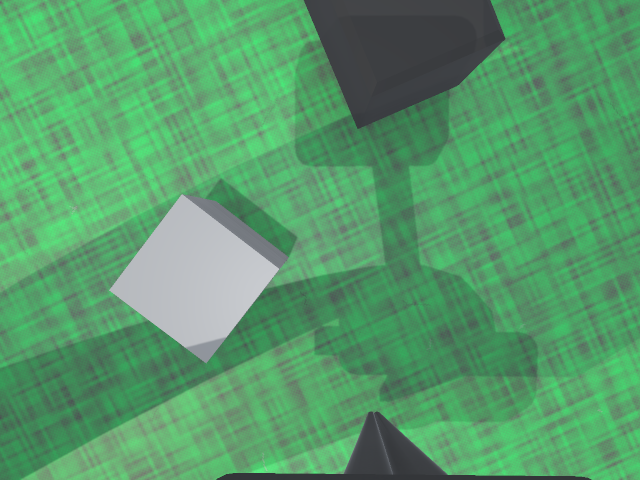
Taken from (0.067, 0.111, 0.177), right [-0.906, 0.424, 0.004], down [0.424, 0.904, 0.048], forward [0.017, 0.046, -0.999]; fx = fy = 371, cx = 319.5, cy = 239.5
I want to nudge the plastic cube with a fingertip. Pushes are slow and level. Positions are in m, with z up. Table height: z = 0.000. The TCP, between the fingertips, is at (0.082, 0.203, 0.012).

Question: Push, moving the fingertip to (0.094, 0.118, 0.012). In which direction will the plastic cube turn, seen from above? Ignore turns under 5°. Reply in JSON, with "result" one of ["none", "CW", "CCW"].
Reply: {"result": "CCW"}

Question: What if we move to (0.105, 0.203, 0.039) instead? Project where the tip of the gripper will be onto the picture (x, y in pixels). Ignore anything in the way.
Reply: (331, 479)

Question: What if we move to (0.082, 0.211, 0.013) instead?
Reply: (381, 435)
